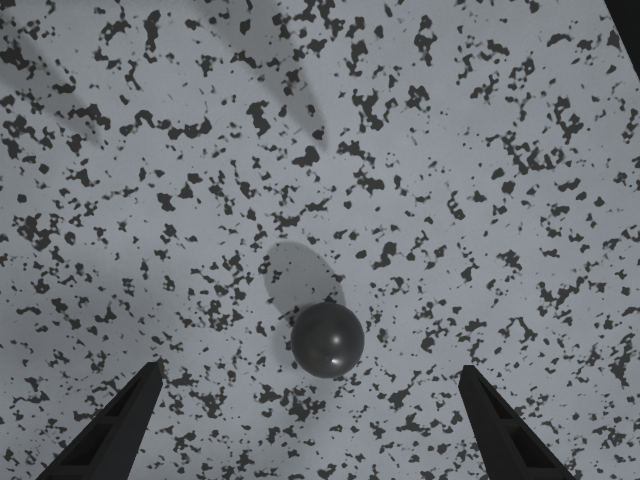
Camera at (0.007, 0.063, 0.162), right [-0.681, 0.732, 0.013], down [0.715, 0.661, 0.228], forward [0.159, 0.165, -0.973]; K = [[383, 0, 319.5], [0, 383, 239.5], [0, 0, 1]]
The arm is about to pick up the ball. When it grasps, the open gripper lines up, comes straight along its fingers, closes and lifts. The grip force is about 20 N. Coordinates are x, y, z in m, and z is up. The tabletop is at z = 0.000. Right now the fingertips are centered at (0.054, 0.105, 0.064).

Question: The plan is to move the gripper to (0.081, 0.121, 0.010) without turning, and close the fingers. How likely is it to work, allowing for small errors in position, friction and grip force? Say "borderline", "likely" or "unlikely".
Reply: unlikely
